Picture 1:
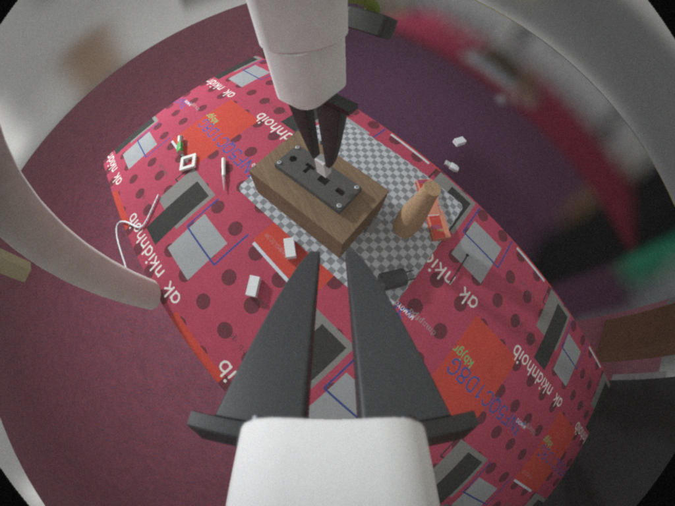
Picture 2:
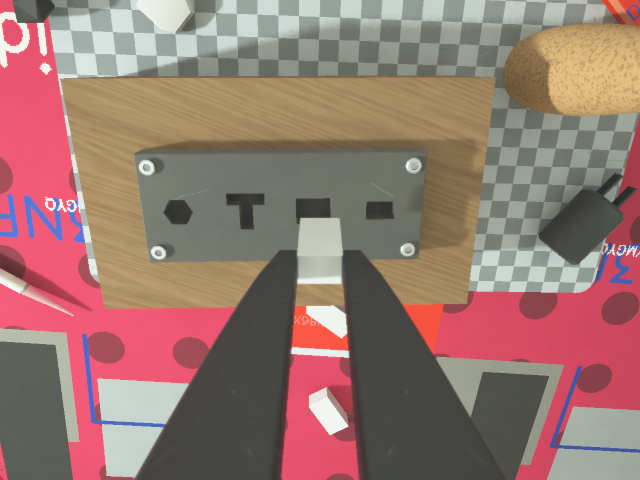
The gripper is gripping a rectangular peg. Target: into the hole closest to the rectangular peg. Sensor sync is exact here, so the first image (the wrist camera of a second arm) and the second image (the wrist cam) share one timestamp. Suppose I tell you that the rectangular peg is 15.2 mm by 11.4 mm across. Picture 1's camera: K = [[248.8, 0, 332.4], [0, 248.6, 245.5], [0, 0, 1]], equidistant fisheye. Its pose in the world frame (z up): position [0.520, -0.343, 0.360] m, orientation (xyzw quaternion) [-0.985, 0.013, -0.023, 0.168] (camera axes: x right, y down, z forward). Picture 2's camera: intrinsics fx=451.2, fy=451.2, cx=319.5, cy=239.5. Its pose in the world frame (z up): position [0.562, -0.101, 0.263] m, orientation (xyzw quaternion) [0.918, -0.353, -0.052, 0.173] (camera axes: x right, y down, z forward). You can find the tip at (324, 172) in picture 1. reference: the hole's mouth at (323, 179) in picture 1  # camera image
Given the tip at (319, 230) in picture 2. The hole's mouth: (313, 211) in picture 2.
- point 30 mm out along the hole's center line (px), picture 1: (323, 166)
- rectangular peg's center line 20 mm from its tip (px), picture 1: (322, 163)
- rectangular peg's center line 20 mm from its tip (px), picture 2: (319, 255)
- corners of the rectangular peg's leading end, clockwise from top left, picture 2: (300, 217), (339, 217), (338, 243), (301, 243)
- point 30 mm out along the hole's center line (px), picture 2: (314, 234)
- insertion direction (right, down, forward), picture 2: [-0.03, -0.35, 0.93]
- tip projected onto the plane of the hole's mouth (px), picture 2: (318, 214)
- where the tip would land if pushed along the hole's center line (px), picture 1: (324, 181)
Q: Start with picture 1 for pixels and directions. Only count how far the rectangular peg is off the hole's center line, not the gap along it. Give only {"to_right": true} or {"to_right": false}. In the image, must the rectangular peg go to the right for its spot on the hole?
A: {"to_right": false}
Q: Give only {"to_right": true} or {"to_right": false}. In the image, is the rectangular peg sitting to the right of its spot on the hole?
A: {"to_right": true}
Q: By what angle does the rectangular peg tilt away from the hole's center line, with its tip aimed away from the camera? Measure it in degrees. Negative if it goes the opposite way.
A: 4
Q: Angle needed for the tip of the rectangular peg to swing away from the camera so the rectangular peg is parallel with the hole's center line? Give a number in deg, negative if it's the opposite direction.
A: -4
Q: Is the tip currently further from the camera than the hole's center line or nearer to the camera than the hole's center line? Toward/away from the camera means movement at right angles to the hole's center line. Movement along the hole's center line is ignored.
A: nearer
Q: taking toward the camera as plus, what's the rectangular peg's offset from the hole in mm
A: +2.6 mm
